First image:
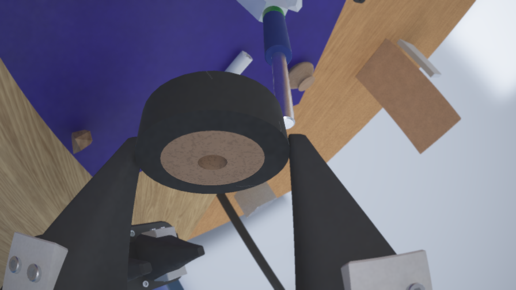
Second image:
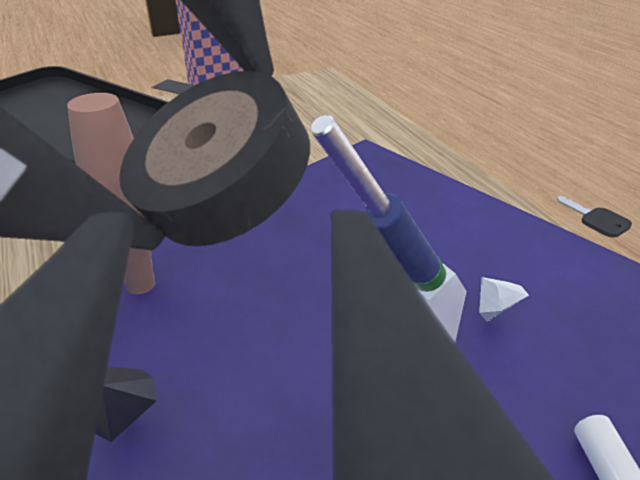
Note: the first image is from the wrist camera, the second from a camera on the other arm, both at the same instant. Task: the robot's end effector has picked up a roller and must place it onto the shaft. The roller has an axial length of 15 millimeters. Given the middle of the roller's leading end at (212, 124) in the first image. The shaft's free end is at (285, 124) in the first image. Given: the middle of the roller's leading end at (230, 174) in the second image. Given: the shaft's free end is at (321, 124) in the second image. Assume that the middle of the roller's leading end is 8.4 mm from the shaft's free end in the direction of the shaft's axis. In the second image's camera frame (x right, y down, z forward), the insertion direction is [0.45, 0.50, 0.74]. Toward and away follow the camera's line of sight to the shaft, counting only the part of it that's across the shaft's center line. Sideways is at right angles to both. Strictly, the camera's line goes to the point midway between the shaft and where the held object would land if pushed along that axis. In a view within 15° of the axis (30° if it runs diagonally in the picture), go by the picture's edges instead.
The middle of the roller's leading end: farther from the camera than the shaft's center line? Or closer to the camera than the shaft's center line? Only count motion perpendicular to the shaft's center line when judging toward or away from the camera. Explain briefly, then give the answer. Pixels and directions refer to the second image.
The second image: leading end at (230, 174), shaft at (321, 124)
The first image: leading end at (212, 124), shaft at (285, 124)
Let g be the gap along the axis, d the offset away from the second image's camera, and s the offset to the right in the second image
s ≈ -27.4 mm
In the second image it looks 3.4 mm out along the axis: 0.78 g + 0.62 d + 0.07 s = 3.4
In the first image it looks -2.4 mm out along the axis: 0.76 g - 0.54 d + 0.36 s = -2.4
Solving: g = 8.4 mm, d = -2.0 mm
Answer: Closer
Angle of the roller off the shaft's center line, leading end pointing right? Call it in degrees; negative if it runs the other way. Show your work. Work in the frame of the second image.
Leading end at (230, 174)
10 mm back along its center line: (210, 148)
If it were straight, that would be at (207, 151)
The difference has a component of 4.4 px right
At about 3.98 px/mm, that's 4.4 / 3.98 = 1.1 mm
Its tail end leans asin(1.1 / 10) = 6° that way, so its leading end points left
Answer: -6
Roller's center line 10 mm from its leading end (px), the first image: (212, 149)
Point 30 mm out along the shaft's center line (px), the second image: (262, 41)
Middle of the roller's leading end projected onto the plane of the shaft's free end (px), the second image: (248, 192)
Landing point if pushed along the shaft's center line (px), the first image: (214, 106)
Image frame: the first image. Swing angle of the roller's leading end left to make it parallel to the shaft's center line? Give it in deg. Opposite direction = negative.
-6
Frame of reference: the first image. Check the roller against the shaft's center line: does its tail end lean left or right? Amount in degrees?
6 degrees right
